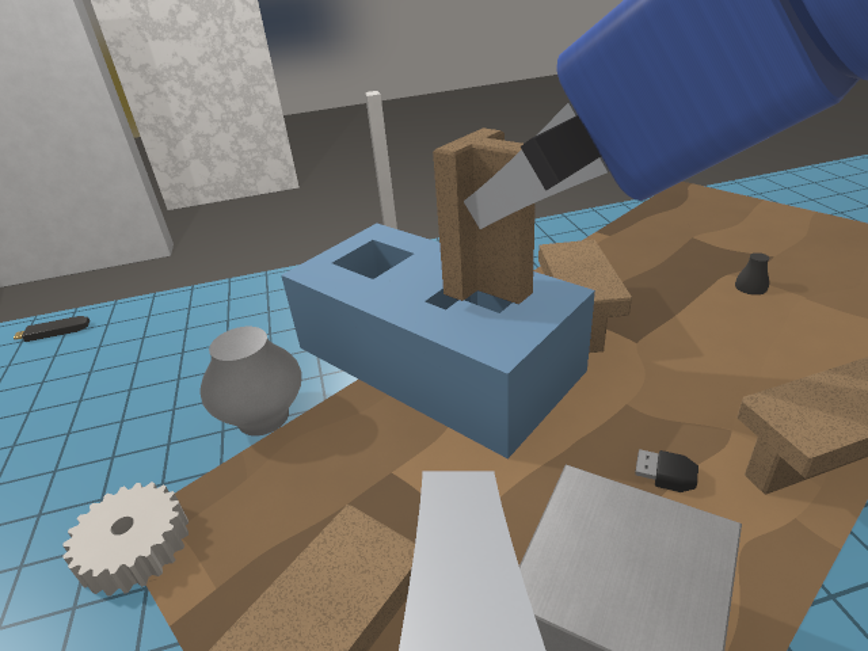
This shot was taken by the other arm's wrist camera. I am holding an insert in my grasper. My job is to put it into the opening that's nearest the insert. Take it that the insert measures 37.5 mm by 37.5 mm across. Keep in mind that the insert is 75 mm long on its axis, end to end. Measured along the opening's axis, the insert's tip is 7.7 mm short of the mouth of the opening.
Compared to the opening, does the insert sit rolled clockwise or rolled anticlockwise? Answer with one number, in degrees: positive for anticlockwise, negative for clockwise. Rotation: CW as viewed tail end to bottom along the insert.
0
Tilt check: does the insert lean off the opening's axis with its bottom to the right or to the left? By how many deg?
0°
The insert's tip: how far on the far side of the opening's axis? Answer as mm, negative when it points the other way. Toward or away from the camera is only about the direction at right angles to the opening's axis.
-8
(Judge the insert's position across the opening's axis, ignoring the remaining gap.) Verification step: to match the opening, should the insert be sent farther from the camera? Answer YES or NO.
YES
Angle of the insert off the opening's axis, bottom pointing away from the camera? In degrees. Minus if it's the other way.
-1
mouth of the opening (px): (476, 295)
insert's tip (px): (494, 290)
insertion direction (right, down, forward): [0.08, 0.82, 0.57]
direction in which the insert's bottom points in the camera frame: [0.08, 0.83, 0.55]
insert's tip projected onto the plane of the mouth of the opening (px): (495, 302)
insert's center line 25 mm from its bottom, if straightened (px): (494, 246)
